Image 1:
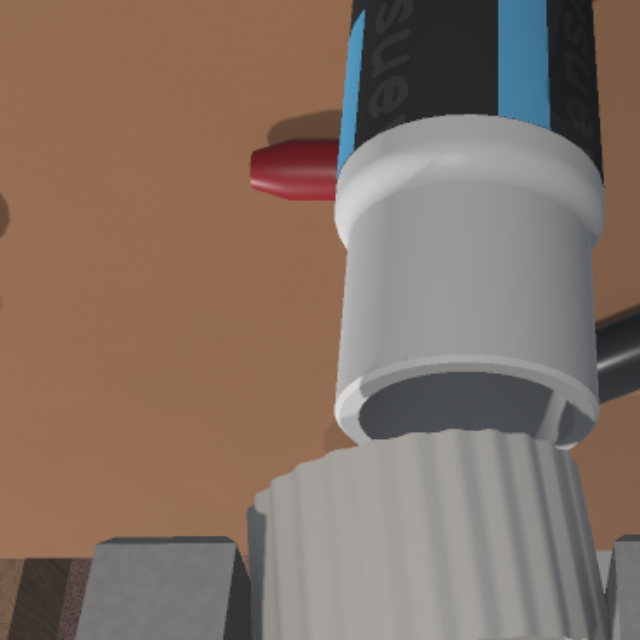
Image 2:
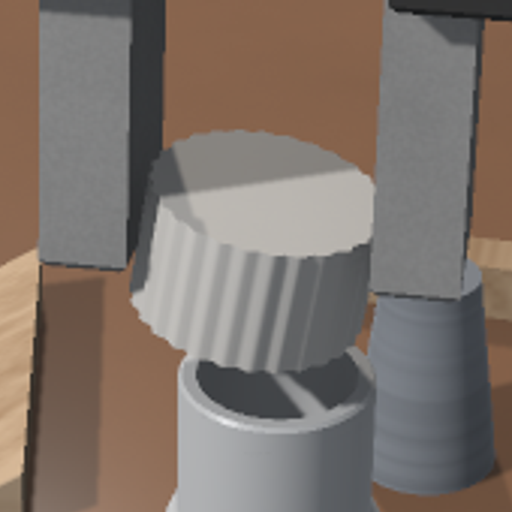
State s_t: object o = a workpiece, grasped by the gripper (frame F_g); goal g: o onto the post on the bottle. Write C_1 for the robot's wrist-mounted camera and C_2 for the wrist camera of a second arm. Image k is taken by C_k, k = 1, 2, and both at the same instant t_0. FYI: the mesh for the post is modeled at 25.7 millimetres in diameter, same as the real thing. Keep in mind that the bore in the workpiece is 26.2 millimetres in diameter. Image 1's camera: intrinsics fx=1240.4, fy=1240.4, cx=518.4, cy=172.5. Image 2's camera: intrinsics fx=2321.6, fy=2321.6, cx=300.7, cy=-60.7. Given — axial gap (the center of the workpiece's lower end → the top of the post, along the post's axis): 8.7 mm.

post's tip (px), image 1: (467, 420)
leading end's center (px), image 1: (415, 500)
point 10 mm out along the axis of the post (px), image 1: (466, 521)
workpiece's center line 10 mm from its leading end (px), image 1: (429, 610)
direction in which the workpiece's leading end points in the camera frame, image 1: [-0.17, -0.81, 0.56]
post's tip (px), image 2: (277, 373)
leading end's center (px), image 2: (246, 302)
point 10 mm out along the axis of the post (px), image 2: (279, 306)
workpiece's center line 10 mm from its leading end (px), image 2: (259, 237)
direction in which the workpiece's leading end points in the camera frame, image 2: [-0.18, 0.90, 0.40]
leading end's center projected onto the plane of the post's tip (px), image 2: (245, 361)
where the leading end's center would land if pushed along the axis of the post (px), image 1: (419, 411)
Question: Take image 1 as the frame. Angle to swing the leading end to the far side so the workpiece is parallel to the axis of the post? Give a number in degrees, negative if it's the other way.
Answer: 1
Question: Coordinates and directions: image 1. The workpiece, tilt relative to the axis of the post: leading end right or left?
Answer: left
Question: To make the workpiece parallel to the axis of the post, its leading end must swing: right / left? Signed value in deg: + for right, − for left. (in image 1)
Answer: 9
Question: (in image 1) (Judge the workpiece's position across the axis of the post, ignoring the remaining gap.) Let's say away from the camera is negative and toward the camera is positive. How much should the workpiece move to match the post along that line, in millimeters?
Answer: -1.9 mm
